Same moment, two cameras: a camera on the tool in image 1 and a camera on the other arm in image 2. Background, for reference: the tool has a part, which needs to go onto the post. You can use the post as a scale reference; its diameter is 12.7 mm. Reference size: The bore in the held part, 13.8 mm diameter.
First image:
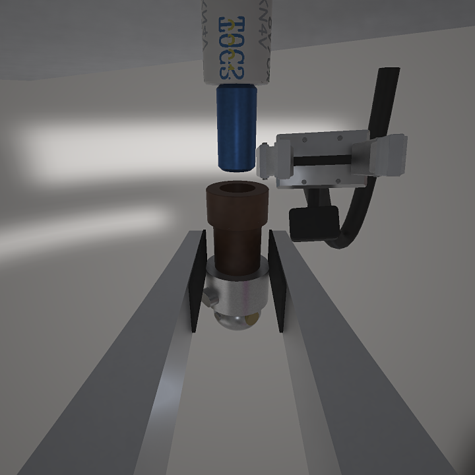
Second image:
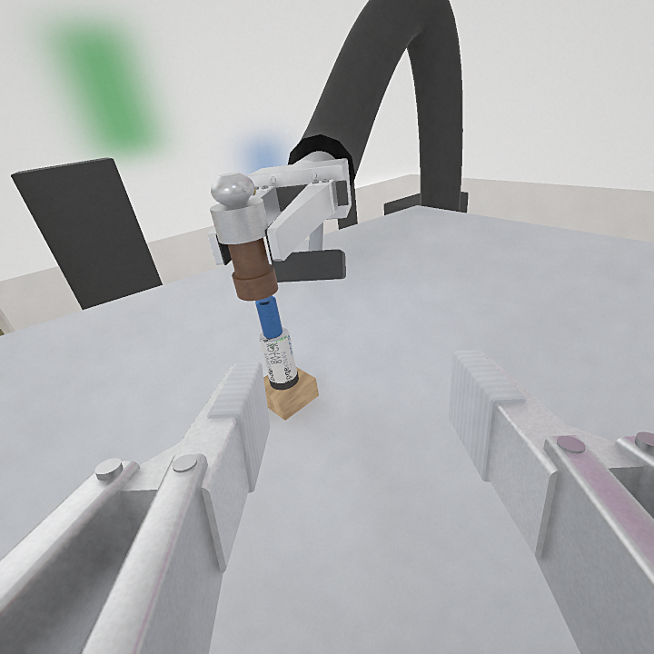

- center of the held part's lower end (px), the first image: [237, 187]
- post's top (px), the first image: [236, 169]
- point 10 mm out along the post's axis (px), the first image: [236, 197]
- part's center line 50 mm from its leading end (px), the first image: [237, 297]
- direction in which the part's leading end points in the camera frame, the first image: [0.00, -0.91, -0.41]
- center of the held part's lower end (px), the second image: [258, 291]
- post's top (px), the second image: [265, 298]
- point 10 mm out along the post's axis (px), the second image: [261, 283]
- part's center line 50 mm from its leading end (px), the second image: [236, 203]
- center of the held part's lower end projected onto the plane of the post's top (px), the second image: [261, 304]
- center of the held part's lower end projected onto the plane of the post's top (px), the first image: [237, 164]
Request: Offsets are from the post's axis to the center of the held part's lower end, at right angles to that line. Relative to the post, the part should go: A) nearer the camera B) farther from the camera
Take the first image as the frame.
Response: A
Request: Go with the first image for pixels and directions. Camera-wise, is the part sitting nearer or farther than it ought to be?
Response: farther
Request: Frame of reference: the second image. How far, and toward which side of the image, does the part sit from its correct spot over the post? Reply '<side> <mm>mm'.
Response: left 3.1mm
